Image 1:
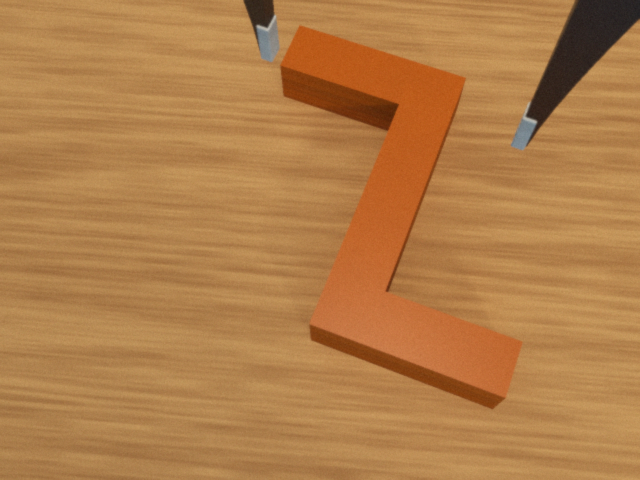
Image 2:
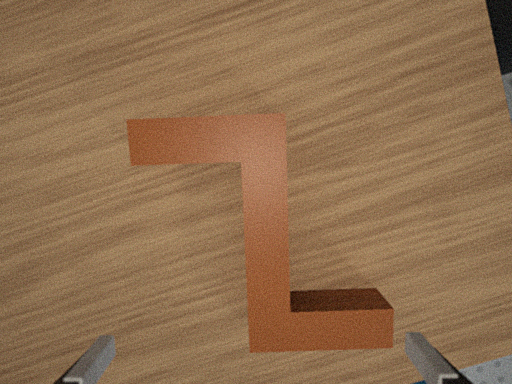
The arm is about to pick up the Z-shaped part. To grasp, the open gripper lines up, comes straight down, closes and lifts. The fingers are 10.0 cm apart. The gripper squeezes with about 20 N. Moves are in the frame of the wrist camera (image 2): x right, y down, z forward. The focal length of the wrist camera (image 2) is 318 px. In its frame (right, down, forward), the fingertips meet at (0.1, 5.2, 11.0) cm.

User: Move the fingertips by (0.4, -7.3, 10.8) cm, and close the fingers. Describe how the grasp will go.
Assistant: A finger hits the Z-shaped part on the way in.

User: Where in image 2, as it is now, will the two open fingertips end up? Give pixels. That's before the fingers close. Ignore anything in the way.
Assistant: (191, 162) and (337, 160)
